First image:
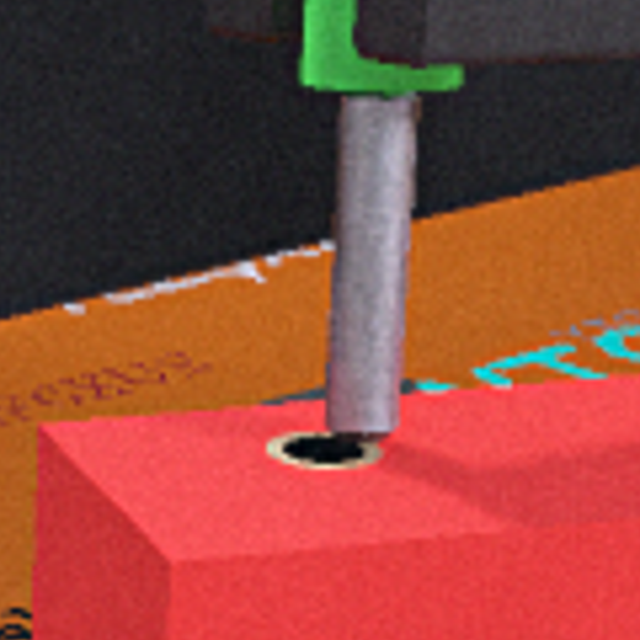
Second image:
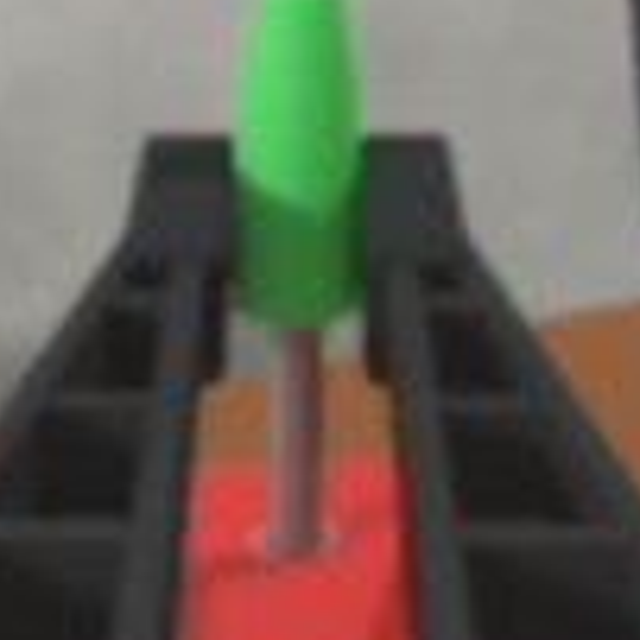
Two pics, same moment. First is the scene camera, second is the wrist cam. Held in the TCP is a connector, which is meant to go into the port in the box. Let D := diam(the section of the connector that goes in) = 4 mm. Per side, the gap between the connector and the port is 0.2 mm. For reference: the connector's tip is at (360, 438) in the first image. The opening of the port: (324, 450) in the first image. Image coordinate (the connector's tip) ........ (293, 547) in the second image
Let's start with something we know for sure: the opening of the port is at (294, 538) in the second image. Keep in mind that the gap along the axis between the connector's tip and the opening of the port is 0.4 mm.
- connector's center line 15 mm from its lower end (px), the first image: (377, 144)
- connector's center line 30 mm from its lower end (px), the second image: (296, 133)
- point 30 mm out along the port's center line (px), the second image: (237, 125)
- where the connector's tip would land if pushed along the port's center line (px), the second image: (294, 552)
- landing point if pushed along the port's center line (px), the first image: (359, 444)
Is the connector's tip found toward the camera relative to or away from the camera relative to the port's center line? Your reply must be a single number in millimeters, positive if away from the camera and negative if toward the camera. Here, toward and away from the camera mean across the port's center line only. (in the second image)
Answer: -2.2
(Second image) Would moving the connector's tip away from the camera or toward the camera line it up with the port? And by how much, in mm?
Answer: away, 2.2 mm
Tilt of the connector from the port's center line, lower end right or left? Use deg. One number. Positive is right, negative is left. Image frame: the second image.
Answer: -7
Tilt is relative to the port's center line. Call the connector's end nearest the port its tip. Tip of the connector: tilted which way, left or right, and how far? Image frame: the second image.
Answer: 7° to the left
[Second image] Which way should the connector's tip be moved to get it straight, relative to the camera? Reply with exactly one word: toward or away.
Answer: toward
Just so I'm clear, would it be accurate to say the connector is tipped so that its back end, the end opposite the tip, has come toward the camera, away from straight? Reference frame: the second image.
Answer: Yes
